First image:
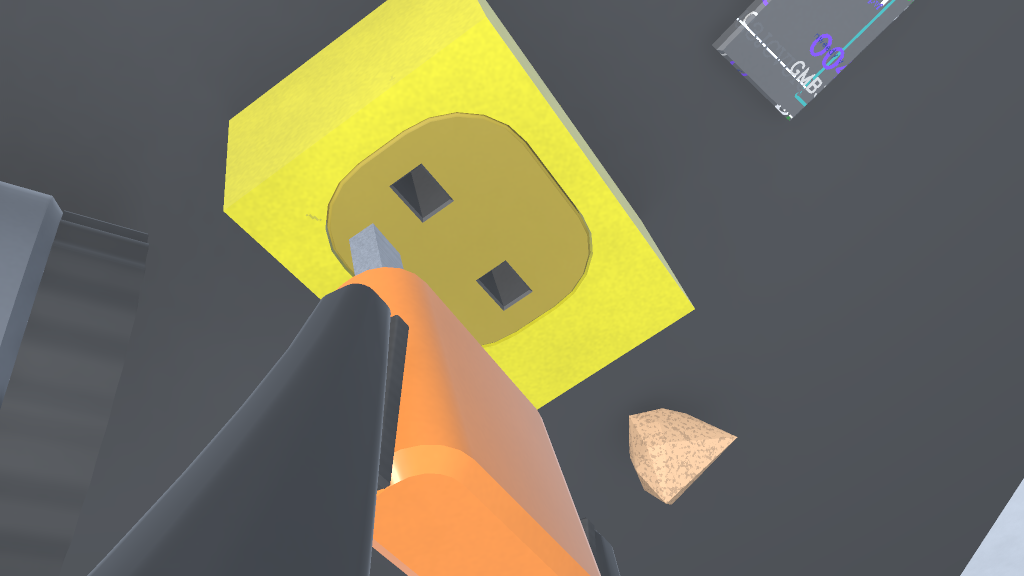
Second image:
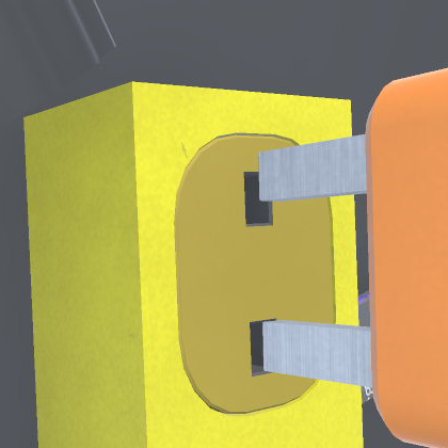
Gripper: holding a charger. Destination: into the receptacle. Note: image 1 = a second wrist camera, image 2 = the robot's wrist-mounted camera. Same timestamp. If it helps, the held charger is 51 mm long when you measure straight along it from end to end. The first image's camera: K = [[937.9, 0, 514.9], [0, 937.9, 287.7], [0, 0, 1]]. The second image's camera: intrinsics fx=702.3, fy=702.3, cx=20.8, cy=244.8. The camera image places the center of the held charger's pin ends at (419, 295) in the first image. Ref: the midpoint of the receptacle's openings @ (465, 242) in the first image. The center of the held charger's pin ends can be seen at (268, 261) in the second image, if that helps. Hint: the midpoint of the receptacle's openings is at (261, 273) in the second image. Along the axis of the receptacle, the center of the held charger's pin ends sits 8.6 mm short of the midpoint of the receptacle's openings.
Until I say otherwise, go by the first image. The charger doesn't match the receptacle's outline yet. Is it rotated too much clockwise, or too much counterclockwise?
It's rotated too much clockwise.
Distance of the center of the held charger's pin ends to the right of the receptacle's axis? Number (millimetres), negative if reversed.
-8.6
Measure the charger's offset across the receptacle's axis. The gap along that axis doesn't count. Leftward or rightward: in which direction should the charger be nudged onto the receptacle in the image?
Rightward
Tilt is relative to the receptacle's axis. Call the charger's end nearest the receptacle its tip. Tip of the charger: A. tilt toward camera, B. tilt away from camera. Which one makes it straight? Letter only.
A
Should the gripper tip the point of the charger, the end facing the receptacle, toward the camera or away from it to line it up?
Toward the camera
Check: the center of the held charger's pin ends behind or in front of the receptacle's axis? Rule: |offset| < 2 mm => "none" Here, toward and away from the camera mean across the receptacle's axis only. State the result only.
none
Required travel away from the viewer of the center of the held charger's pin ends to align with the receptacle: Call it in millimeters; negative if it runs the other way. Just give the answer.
-1.1
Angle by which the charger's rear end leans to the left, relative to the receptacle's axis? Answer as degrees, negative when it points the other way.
-1
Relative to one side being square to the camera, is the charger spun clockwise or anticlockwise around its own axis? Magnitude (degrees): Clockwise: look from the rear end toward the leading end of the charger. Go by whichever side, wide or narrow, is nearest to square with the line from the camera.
23° anticlockwise
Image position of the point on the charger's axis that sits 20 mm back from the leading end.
(442, 383)
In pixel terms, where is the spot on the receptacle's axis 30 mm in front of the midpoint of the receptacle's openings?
(505, 370)
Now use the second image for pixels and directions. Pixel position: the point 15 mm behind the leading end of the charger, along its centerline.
(376, 260)
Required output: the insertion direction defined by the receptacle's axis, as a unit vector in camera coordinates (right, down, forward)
[-0.49, 0.01, 0.87]
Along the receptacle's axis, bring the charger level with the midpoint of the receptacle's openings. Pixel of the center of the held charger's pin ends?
(220, 260)
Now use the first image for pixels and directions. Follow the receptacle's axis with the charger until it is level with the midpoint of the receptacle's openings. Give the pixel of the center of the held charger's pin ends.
(412, 262)
